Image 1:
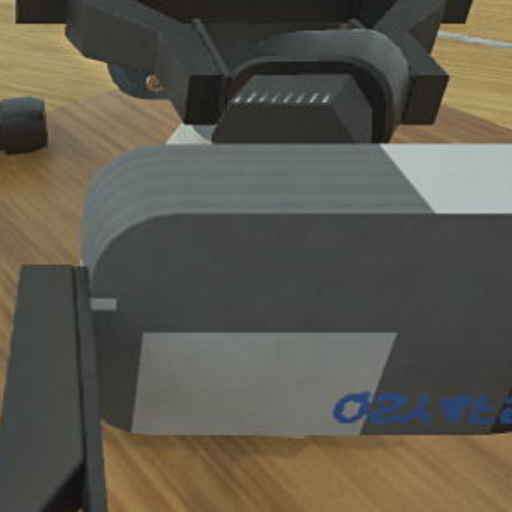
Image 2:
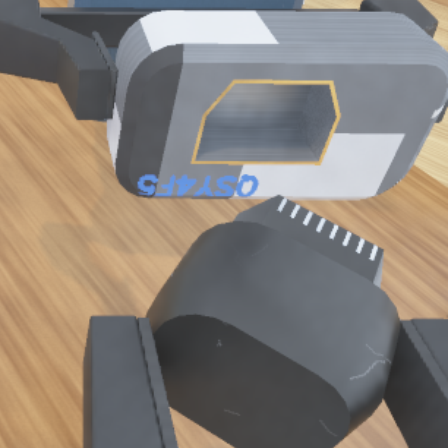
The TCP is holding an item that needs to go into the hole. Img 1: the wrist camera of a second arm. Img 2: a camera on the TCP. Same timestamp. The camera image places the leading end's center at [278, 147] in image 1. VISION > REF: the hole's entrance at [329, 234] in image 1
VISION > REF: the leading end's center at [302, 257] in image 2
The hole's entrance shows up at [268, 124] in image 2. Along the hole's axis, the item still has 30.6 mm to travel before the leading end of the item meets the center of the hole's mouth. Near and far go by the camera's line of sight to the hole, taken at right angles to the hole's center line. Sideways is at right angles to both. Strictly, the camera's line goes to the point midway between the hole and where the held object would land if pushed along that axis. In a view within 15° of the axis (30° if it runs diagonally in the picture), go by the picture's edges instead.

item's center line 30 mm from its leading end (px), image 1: [331, 76]
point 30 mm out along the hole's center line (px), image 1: [265, 124]
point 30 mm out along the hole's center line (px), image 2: [331, 232]
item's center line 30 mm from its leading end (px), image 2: [238, 391]
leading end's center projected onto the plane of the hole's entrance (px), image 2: [245, 145]
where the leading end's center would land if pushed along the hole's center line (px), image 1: [345, 262]
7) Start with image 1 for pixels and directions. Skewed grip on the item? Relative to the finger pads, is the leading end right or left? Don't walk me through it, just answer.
left
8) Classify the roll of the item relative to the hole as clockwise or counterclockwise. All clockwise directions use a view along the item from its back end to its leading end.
clockwise
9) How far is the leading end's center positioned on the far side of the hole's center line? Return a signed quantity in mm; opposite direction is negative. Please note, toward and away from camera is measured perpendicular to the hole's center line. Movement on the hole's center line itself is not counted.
4.9
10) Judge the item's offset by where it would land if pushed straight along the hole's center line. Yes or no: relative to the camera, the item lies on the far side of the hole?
Yes
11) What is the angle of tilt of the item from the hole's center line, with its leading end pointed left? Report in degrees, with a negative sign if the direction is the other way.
27
